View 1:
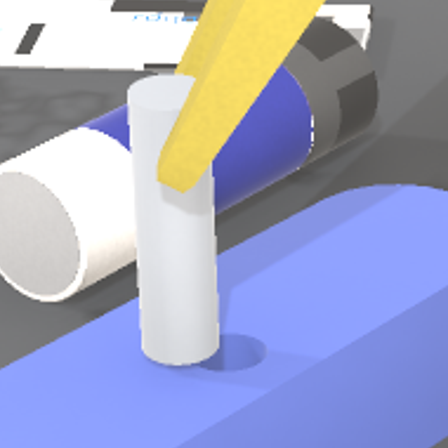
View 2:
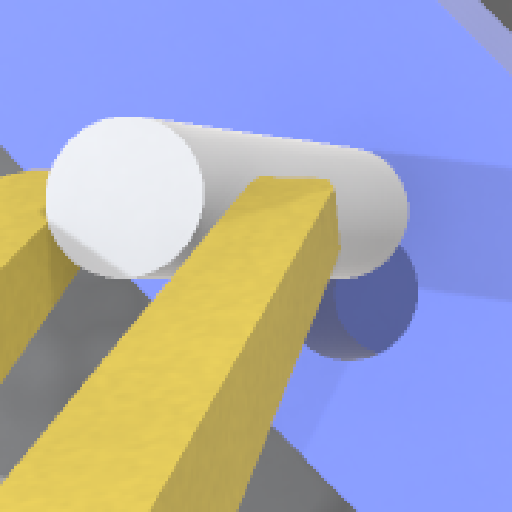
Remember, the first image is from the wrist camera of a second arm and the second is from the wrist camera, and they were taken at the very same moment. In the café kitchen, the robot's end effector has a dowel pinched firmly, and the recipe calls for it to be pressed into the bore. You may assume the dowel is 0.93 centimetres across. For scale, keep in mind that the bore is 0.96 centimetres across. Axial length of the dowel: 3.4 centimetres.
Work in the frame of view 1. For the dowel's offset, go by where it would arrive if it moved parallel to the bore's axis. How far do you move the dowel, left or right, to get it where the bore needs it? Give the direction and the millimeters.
5.6 mm right

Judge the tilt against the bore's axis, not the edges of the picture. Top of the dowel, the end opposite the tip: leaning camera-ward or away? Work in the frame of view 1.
Camera-ward

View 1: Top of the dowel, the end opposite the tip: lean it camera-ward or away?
Away
